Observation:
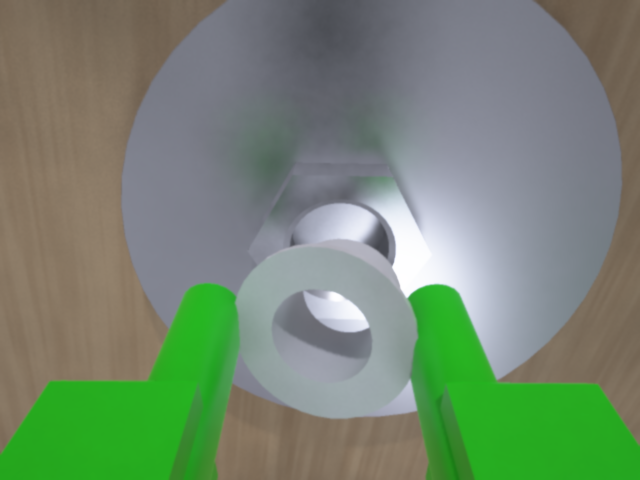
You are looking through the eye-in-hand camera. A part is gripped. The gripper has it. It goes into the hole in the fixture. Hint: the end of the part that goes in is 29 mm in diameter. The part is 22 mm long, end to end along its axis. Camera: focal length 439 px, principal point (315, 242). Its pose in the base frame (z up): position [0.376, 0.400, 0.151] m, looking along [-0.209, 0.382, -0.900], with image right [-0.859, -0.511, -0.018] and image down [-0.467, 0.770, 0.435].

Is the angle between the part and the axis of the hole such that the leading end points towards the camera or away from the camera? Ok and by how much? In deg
Away, 9 degrees
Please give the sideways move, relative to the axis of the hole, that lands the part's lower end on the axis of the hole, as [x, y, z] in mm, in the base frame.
[-0.7, 1.7, 0.0]
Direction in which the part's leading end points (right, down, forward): [0.27, -0.30, 0.91]
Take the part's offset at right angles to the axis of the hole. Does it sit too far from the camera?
No.
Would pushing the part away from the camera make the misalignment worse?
No
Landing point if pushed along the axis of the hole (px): (340, 247)
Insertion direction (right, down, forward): [0.02, -0.43, 0.90]
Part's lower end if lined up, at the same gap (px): (342, 300)
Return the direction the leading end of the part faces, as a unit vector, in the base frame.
[-0.29, -0.02, -0.96]
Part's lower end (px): (343, 293)
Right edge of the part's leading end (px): (402, 296)
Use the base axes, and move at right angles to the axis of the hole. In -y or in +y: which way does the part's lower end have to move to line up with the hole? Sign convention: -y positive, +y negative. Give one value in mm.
-2
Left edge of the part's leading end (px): (289, 291)
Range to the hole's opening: 13.5 cm
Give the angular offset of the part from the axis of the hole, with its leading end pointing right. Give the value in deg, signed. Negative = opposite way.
14
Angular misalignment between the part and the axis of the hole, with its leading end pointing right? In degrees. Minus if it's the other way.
14
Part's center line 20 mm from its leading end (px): (323, 332)
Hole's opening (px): (339, 253)
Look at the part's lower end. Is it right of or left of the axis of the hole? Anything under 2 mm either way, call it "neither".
neither
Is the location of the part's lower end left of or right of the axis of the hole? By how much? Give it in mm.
0 mm
